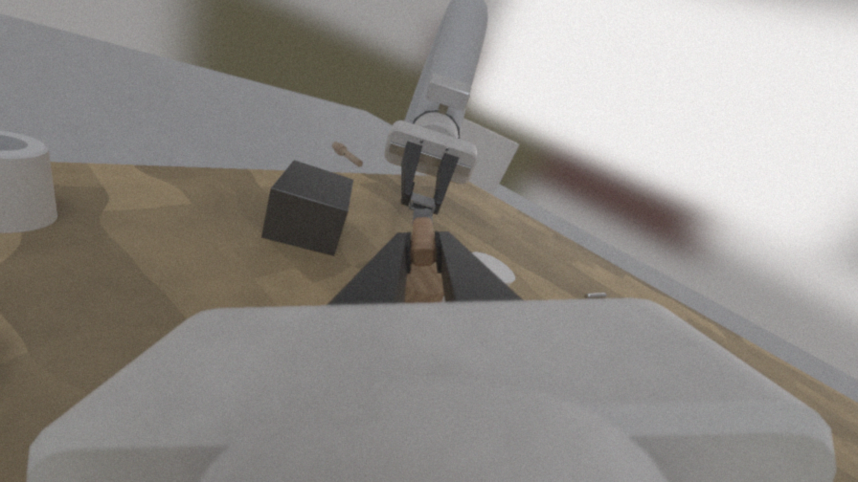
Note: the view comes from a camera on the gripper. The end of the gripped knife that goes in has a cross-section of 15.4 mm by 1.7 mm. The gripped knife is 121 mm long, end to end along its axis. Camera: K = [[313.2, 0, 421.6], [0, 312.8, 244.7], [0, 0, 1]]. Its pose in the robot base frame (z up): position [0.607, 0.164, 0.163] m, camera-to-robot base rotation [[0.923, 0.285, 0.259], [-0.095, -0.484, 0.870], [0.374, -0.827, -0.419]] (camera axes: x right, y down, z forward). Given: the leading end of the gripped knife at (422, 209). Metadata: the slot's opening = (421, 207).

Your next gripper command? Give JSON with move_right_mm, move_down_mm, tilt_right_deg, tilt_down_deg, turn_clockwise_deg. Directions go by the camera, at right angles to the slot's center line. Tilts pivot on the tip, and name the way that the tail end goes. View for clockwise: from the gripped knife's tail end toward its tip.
{"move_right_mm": -0.3, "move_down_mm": 1.9, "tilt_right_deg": 0, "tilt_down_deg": 1, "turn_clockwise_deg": 18}
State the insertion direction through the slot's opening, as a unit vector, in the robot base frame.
[0.15, 0.98, -0.12]
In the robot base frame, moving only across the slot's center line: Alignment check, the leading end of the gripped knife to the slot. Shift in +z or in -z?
-z
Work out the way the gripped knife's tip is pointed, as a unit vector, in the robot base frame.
[0.15, 0.98, -0.13]
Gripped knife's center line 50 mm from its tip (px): (422, 223)
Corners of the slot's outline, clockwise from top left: (413, 202), (431, 208), (430, 212), (412, 207)
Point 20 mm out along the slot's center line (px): (421, 213)
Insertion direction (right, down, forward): [0.00, -0.34, 0.94]
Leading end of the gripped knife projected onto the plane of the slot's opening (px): (422, 206)
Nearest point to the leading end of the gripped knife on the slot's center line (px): (421, 211)
